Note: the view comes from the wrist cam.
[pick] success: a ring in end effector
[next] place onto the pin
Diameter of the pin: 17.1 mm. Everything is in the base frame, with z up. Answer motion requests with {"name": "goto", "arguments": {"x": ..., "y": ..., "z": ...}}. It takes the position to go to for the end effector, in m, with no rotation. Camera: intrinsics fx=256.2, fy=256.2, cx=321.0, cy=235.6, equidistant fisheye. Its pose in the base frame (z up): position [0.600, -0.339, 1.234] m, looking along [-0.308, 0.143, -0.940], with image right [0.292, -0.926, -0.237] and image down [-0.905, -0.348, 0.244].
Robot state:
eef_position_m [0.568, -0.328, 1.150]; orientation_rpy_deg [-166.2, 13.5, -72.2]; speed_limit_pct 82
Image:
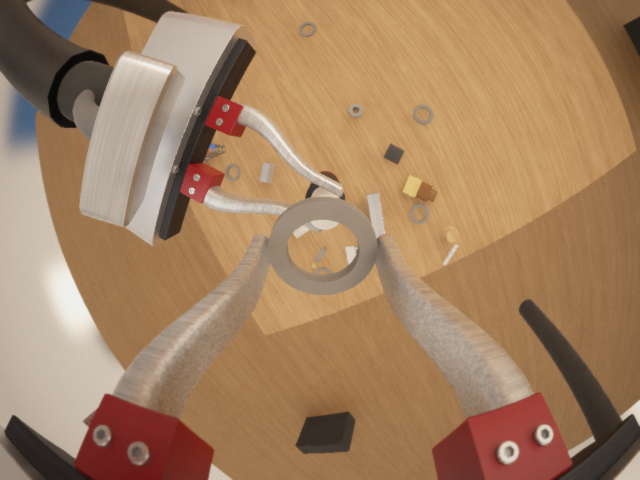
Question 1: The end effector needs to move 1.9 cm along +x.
{"name": "goto", "arguments": {"x": 0.587, "y": -0.328, "z": 1.150}}

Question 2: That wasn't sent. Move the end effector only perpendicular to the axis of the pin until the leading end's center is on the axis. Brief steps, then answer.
Now at [0.568, -0.328, 1.150]
Move by [0.005, 0.001, 0.000]
x: 0.568 + 0.005 = 0.573
y: -0.328 + 0.001 = -0.327
z: 1.150 + 0.000 = 1.150
So: {"name": "goto", "arguments": {"x": 0.573, "y": -0.327, "z": 1.150}}

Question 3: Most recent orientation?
[-166.2, 13.5, -72.2]
